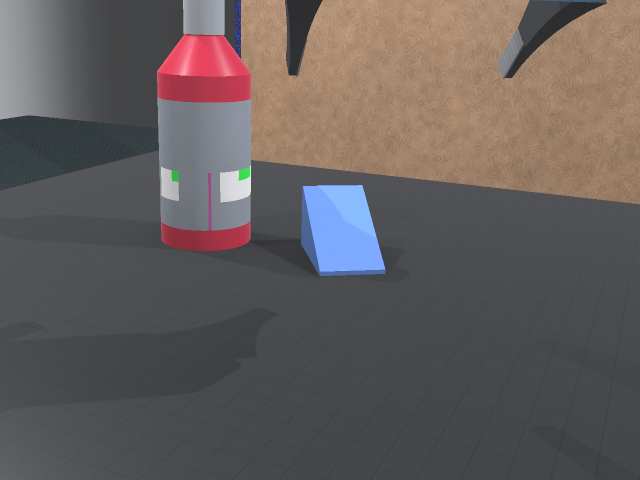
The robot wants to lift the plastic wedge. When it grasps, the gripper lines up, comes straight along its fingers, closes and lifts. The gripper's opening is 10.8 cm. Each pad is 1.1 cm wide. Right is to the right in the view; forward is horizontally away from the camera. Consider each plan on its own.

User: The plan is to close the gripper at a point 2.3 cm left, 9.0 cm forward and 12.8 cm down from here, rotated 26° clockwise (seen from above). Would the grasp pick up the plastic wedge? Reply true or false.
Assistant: false

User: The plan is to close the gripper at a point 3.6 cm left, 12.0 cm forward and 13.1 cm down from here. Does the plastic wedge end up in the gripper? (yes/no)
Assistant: yes

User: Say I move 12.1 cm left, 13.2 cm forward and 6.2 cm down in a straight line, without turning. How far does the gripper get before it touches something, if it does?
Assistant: All the way

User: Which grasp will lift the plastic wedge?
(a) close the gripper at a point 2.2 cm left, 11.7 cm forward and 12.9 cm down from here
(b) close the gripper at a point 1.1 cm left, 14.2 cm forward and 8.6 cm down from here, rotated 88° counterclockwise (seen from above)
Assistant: (a)

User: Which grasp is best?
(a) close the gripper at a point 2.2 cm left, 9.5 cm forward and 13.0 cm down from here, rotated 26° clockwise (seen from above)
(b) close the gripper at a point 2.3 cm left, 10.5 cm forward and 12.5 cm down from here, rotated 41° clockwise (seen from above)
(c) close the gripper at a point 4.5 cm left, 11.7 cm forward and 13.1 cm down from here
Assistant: (c)

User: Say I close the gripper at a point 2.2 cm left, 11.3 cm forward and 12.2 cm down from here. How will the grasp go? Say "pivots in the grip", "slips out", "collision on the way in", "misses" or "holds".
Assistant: holds

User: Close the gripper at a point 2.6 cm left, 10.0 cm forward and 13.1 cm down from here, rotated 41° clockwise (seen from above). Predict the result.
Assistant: It slips out of the fingers as they lift.

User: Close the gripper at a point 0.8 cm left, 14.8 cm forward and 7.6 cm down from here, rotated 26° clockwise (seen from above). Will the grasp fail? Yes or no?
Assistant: Yes

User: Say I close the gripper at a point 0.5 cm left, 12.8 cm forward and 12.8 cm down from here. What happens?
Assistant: It's held firmly, and lifts cleanly.
